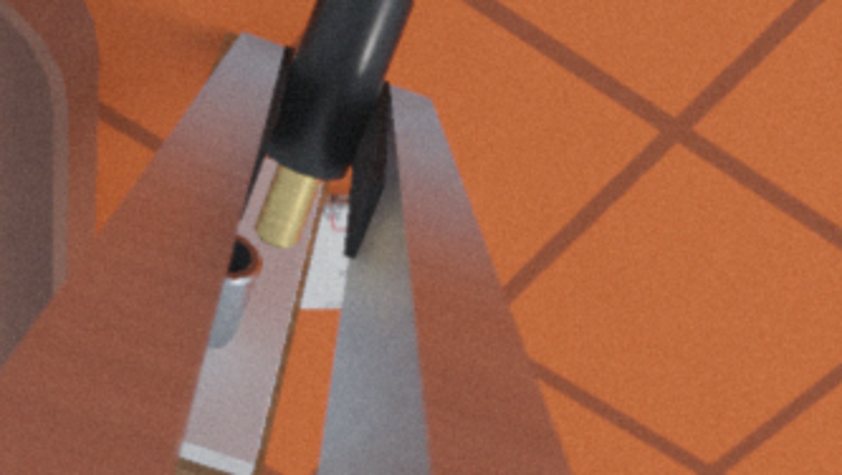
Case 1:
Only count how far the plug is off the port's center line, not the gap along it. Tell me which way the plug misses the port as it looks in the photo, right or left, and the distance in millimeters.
Right, 4.5 millimeters
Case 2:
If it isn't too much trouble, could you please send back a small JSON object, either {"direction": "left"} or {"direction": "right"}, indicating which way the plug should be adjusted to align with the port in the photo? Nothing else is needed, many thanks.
{"direction": "left"}
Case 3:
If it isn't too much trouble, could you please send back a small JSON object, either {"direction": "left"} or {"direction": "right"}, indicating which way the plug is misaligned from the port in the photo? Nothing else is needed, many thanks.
{"direction": "right"}
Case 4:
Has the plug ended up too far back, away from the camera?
No
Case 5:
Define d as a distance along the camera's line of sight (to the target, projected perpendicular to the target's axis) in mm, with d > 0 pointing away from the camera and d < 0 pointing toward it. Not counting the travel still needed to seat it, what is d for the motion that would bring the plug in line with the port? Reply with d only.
3.4
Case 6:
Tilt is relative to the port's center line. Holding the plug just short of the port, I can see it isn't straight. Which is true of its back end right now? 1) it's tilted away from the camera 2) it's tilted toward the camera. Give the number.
1
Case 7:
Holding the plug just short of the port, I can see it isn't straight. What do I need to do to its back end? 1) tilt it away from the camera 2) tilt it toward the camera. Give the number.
2
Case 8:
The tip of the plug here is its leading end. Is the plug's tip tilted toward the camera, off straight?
Yes.
